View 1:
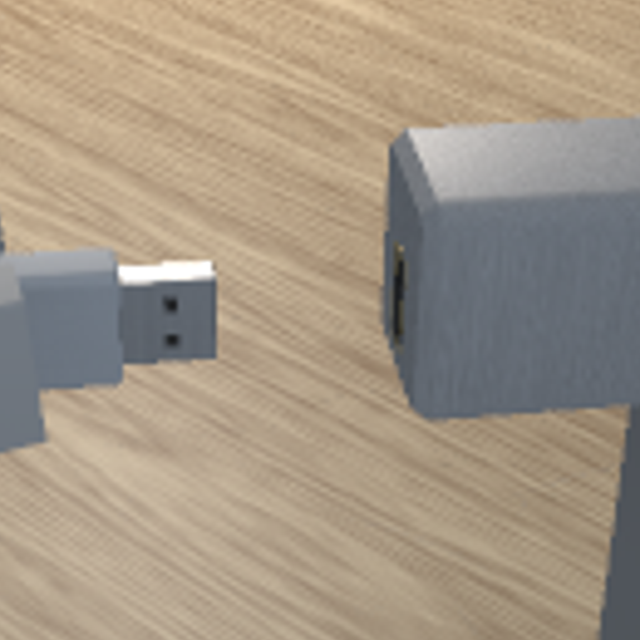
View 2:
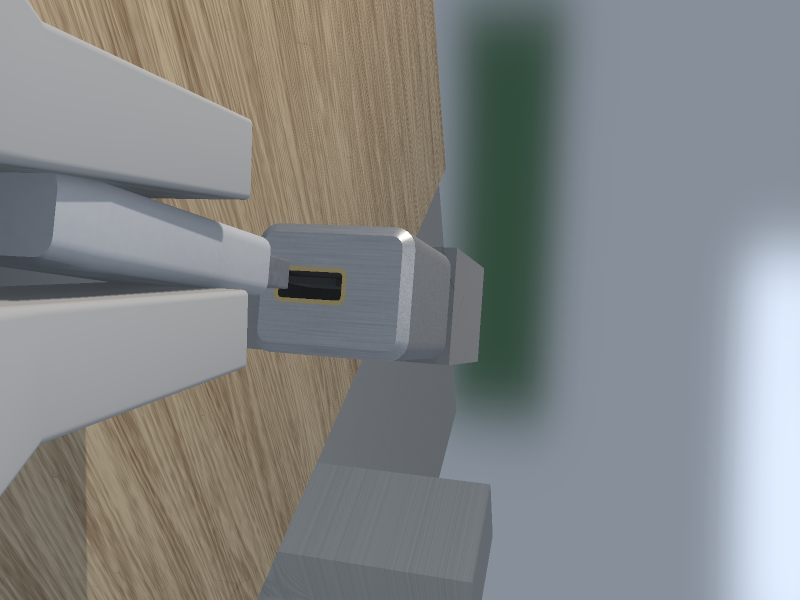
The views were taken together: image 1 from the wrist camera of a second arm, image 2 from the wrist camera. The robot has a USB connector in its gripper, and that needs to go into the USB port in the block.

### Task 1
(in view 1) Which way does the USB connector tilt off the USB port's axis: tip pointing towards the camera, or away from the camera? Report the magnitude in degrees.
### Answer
0.1 deg towards
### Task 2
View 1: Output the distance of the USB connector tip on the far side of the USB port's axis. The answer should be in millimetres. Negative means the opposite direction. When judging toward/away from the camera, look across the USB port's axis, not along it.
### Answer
0
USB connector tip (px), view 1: (215, 310)
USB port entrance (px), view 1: (398, 297)
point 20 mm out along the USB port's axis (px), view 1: (242, 308)
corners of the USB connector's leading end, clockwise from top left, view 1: (212, 260), (216, 279), (217, 359), (213, 340)
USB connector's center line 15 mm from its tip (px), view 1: (95, 318)
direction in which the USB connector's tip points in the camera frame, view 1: [0.99, -0.07, 0.16]
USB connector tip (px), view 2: (254, 272)
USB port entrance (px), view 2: (309, 285)
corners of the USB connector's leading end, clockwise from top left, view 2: (221, 257), (290, 260), (288, 289), (219, 285)
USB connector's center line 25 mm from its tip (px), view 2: (165, 252)
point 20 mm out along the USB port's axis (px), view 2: (264, 274)
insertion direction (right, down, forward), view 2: [0.25, 0.06, 0.97]
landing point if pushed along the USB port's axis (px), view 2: (309, 285)
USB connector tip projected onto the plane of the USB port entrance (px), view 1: (398, 298)
